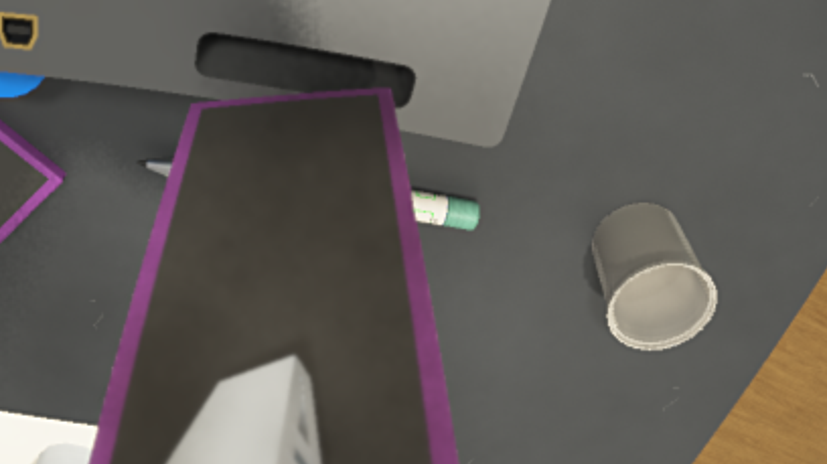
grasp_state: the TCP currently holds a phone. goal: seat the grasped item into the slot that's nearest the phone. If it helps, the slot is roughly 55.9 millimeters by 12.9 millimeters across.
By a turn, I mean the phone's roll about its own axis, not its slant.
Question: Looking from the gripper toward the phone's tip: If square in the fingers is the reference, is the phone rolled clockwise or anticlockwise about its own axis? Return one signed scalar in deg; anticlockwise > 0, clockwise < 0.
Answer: -20
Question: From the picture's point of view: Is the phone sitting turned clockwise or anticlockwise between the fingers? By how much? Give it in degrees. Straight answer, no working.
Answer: clockwise, 20°
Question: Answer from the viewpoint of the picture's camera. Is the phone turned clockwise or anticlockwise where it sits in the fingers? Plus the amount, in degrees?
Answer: clockwise, 20°
